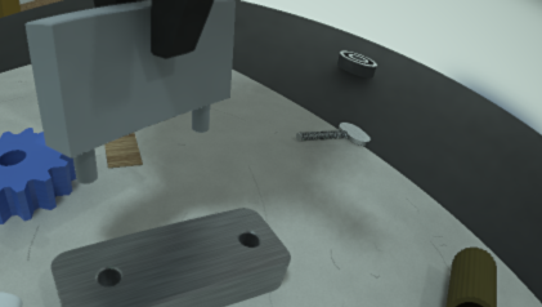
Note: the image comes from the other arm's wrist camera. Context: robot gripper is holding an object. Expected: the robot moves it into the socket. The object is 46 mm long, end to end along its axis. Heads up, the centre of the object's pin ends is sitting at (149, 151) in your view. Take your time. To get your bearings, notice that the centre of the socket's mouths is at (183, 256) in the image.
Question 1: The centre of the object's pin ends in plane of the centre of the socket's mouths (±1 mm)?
No

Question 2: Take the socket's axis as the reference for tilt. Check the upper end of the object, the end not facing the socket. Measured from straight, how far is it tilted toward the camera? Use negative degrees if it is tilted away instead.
-5°
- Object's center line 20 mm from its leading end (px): (147, 90)
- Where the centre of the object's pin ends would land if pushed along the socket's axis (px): (149, 206)

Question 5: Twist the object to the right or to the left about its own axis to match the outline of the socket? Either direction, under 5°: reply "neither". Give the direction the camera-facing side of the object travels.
Left

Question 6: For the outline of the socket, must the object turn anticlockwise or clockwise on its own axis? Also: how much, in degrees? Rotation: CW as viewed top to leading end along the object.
23° clockwise

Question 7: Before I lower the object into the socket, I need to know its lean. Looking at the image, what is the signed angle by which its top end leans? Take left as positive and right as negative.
2°

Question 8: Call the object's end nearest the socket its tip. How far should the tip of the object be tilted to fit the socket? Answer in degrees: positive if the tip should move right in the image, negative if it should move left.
-2°

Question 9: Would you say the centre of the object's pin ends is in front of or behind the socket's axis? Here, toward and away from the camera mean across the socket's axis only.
Behind
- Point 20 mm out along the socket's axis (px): (188, 205)
